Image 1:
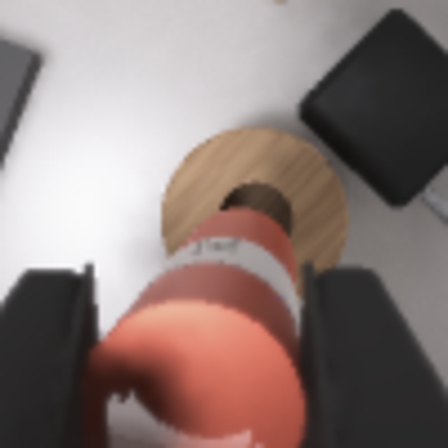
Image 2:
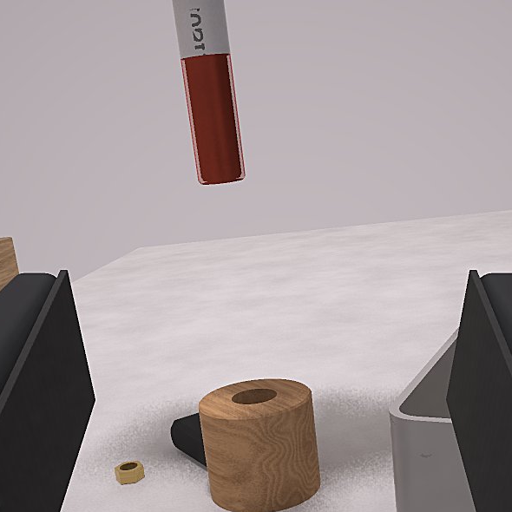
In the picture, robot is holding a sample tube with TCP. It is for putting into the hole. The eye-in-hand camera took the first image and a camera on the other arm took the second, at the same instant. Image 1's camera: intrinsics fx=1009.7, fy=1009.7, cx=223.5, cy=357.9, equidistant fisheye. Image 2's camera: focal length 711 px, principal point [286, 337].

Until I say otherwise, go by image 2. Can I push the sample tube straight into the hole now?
Not yet. Tilt the sample tube's rear end 4° farther from the camera, pivoting on its tip. Move the sample tube 1.6 mm right and 4.3 mm farther from the camera. Then push it straight in.
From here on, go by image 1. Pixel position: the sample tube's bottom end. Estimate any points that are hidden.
[239, 262]
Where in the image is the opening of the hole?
[255, 220]
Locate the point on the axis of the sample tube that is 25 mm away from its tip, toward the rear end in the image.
[229, 292]
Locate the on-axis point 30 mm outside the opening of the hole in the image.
[261, 233]
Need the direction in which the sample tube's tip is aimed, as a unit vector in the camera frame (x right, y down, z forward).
[0.06, -0.23, 0.97]
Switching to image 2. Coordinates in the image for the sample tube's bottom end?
[222, 181]
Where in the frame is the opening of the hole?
[254, 396]
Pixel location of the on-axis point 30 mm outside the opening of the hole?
[243, 312]
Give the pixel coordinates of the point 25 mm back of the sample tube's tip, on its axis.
[211, 98]
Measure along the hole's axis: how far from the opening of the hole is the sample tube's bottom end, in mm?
73.4 mm
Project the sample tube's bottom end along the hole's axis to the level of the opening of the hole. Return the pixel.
[250, 400]
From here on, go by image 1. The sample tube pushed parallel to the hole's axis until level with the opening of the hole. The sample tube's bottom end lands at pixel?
[233, 218]
